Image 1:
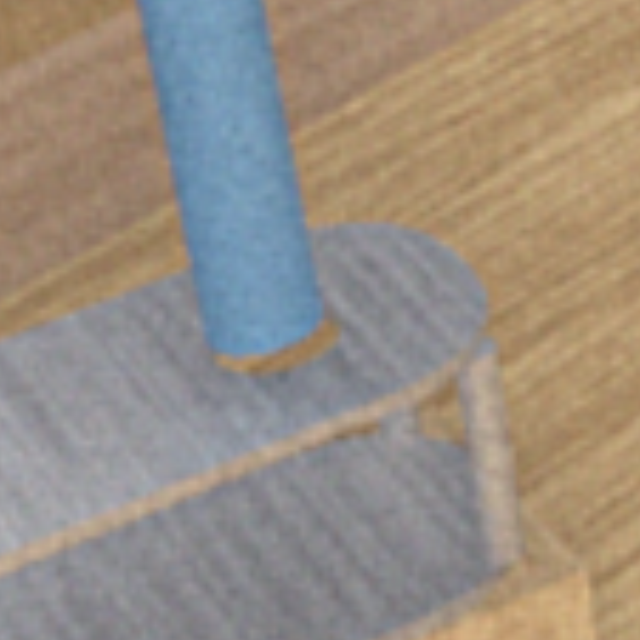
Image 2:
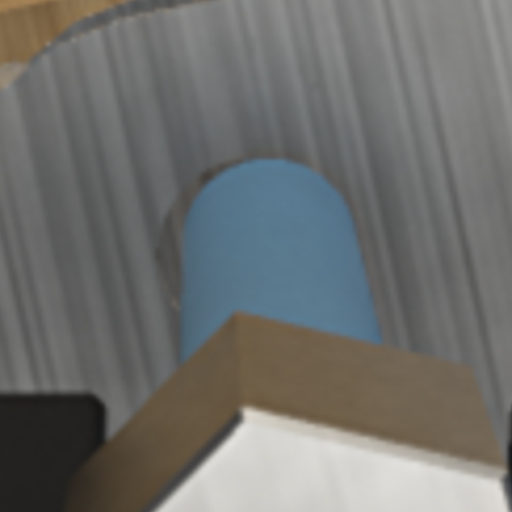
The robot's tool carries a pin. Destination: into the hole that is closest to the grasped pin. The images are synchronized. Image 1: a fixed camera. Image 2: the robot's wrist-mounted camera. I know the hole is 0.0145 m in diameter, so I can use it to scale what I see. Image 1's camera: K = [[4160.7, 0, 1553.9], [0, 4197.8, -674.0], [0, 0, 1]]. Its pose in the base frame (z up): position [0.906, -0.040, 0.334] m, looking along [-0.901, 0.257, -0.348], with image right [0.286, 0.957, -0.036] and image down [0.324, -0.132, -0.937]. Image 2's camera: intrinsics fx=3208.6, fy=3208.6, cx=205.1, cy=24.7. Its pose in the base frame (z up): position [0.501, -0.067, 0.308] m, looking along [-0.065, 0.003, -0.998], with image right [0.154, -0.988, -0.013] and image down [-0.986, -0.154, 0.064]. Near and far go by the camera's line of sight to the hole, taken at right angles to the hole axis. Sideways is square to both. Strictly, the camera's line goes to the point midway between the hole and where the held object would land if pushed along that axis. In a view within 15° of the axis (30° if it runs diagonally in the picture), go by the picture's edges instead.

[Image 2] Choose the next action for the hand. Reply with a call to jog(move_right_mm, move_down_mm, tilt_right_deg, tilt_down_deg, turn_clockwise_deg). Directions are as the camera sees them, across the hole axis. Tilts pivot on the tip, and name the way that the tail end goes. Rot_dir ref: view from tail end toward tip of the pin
jog(-1.3, 1.0, -1, -5, 0)
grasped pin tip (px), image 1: (264, 325)
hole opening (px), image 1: (277, 336)
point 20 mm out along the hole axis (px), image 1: (252, 185)
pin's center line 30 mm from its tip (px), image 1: (217, 87)
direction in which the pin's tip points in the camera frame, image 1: [0.09, 0.96, 0.28]
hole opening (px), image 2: (252, 252)
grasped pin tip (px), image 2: (269, 244)
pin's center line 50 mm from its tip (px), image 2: (289, 421)
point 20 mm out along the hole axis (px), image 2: (252, 290)
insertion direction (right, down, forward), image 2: [0.01, -0.06, 1.00]
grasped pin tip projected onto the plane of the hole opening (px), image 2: (268, 240)
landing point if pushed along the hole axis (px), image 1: (267, 344)
